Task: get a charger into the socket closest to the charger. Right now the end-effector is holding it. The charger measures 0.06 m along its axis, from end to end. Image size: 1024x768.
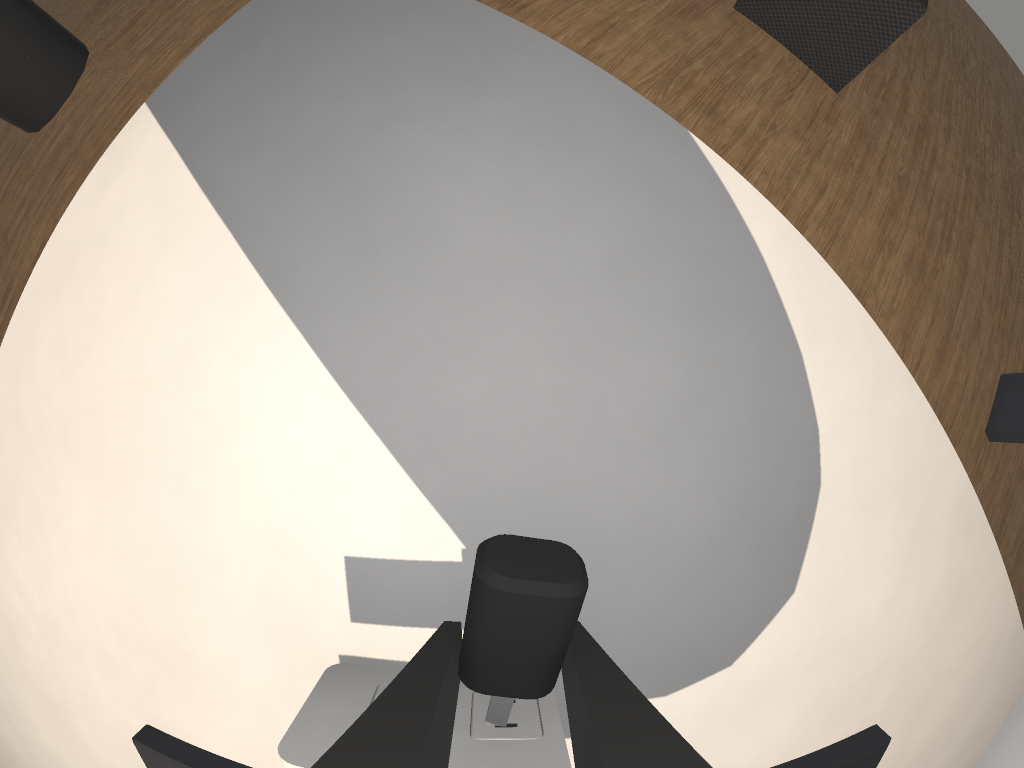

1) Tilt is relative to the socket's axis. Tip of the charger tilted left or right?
Left

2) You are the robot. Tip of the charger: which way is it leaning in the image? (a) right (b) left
b

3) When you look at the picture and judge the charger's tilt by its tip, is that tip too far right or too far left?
The tip is too far left.

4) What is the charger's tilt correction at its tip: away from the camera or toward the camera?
The tip needs 13° toward the camera.

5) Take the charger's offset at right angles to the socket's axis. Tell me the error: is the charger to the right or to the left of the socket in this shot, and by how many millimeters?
To the left, 2.9 millimeters

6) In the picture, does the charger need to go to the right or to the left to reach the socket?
It needs to go to the right.

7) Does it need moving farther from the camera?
Yes.

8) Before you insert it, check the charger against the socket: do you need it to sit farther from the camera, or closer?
Farther
